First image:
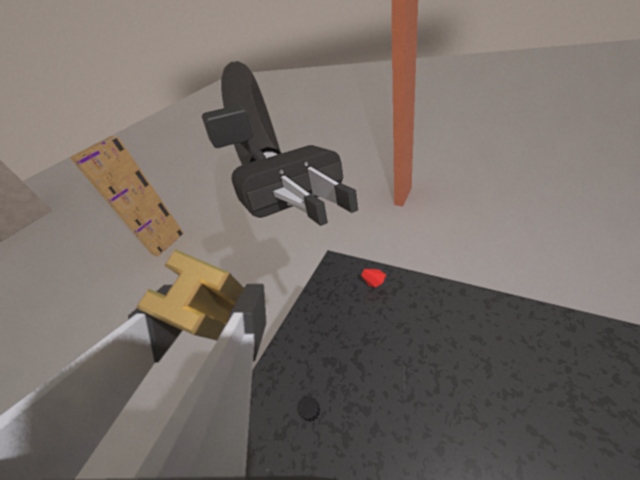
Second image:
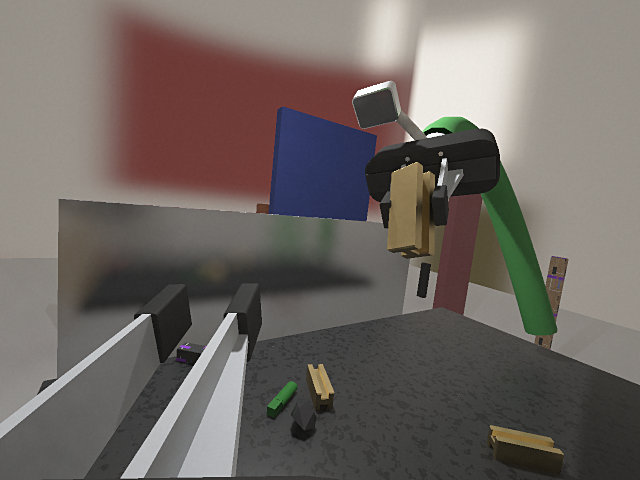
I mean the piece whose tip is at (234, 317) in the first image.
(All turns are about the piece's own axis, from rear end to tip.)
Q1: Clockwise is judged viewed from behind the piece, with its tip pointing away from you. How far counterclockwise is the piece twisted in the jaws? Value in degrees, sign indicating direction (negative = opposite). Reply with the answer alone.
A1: -24
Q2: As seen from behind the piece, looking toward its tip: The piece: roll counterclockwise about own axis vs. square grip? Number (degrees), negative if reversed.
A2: -24
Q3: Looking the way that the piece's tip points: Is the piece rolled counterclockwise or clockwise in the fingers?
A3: clockwise
